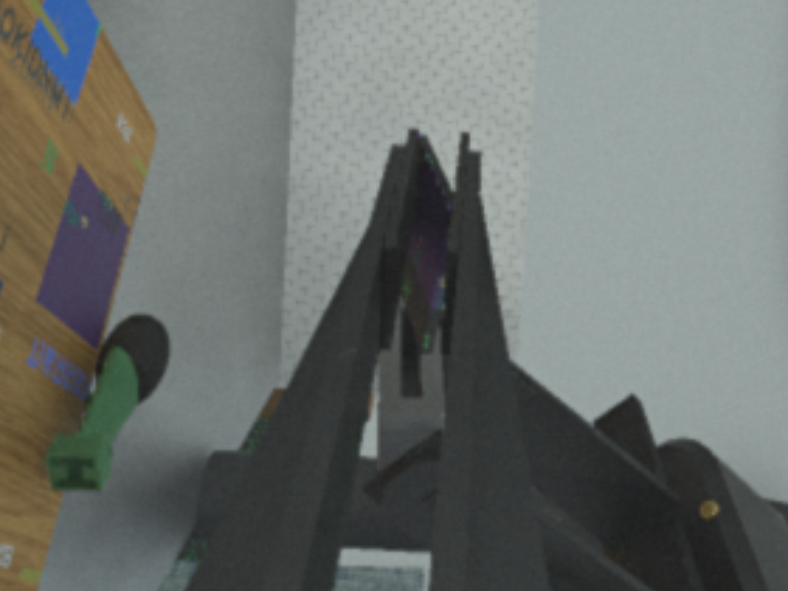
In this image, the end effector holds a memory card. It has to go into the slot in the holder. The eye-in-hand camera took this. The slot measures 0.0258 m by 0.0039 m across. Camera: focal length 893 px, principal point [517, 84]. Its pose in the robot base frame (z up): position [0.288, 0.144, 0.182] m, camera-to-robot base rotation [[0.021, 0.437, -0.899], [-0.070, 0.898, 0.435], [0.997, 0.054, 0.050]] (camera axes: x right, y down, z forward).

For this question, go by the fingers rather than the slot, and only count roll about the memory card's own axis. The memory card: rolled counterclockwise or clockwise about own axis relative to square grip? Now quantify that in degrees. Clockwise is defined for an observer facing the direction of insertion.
counterclockwise, 19 degrees
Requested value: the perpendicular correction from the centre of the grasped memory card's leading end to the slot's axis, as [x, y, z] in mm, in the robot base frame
[-1.9, 0.0, 0.1]
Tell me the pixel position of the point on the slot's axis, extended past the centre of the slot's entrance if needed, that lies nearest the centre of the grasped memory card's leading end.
[412, 303]
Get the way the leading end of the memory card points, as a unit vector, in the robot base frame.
[-0.01, 0.99, -0.13]
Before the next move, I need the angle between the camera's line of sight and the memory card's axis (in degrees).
49 degrees
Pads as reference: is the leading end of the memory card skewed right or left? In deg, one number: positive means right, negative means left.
-6
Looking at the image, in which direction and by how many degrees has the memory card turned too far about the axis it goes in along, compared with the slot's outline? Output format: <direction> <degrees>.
counterclockwise 13
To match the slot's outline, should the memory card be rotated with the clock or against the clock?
with
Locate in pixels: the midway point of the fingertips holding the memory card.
[437, 175]
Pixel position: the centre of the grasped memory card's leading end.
[411, 309]
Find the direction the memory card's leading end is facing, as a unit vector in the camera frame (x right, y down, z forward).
[-0.20, 0.88, 0.43]
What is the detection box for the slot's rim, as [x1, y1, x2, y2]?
[400, 307, 422, 397]
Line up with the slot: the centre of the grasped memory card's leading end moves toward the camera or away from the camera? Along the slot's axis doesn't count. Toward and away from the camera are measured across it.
away
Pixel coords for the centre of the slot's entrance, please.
[410, 349]
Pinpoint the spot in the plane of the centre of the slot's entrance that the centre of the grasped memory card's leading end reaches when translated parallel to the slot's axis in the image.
[409, 356]
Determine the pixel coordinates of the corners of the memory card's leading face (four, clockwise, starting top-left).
[392, 269], [402, 268], [432, 354], [421, 355]
